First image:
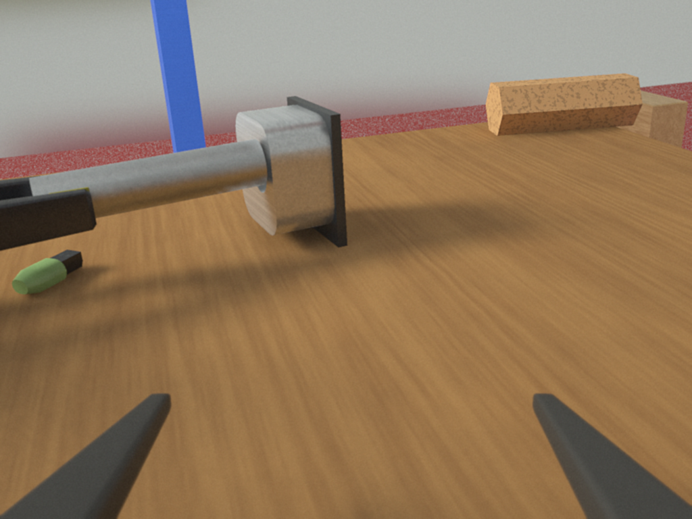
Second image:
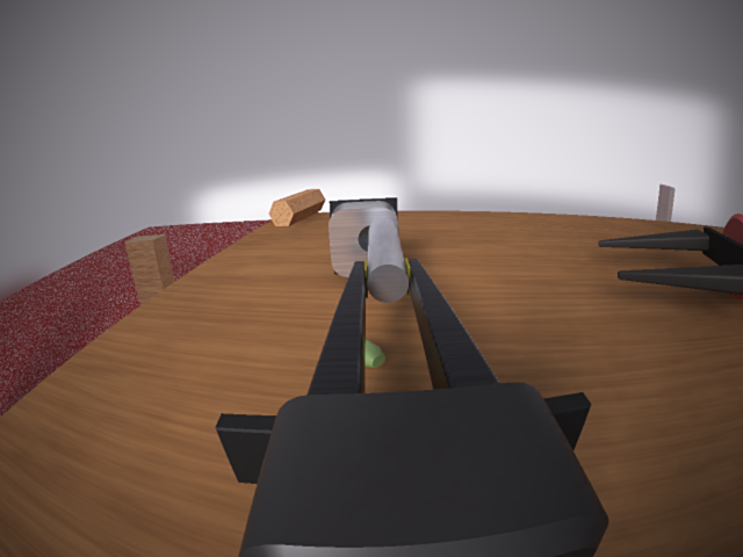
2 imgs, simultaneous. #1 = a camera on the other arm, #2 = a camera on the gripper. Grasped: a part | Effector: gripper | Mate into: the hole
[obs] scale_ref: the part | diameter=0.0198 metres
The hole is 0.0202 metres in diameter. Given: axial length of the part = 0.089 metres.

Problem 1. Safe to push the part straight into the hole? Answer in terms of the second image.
No. Move the part 7.8 mm left and 5.3 mm farther from the camera. Then slide it straight in.
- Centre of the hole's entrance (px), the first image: (258, 170)
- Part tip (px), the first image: (259, 162)
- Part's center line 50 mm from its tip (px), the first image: (140, 184)
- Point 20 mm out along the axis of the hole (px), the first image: (214, 177)
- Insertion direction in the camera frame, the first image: [0.90, -0.21, 0.38]
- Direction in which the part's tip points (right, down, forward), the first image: [0.91, -0.23, 0.36]
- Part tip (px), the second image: (383, 231)
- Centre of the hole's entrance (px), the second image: (372, 239)
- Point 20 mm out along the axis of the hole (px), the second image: (372, 247)
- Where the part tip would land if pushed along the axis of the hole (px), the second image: (382, 230)
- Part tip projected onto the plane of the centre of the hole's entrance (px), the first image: (263, 161)
